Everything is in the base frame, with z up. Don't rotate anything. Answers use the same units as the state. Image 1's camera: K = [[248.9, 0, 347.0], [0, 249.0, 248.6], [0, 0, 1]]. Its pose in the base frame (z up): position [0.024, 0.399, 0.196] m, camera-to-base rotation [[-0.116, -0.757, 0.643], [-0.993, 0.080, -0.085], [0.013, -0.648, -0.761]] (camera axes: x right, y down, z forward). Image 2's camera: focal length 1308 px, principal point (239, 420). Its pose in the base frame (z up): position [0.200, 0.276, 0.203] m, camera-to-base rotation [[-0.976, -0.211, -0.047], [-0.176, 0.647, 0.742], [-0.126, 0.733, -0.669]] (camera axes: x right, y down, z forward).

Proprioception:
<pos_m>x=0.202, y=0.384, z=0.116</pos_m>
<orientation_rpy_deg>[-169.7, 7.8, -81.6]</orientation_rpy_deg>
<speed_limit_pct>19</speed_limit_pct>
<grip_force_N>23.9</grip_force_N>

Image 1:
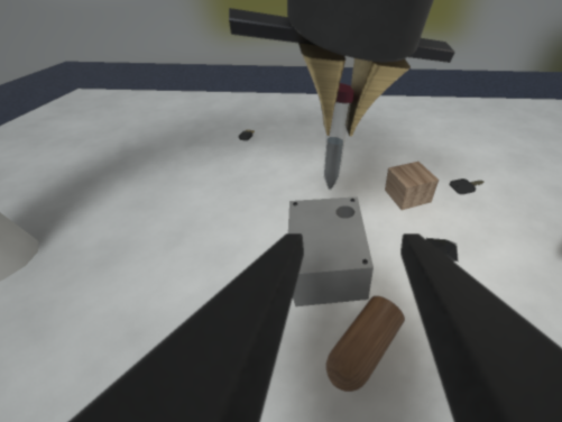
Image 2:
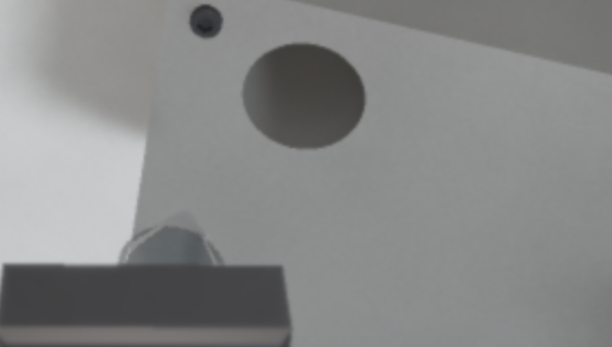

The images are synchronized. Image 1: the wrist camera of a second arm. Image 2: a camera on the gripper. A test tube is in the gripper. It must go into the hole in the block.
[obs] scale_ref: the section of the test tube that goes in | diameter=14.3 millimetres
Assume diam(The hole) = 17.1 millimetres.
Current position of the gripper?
x=0.202, y=0.384, z=0.116
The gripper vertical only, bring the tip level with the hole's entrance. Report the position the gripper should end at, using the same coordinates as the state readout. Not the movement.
x=0.202, y=0.384, z=0.099
